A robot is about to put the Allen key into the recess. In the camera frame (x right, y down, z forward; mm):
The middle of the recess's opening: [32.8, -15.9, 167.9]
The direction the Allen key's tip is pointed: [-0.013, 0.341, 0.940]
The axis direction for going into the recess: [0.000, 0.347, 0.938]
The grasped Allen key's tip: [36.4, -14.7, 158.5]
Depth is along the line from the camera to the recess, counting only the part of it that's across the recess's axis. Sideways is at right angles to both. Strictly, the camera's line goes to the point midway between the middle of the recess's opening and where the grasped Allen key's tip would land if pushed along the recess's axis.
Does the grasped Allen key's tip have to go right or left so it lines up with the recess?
Left
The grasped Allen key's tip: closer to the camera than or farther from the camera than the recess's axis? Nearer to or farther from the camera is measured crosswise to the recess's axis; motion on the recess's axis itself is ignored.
Closer
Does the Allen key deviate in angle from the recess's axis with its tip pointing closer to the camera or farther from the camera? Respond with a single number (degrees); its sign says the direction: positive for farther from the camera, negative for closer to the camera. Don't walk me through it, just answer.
0
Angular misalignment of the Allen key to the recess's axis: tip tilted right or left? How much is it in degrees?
Left, 1°
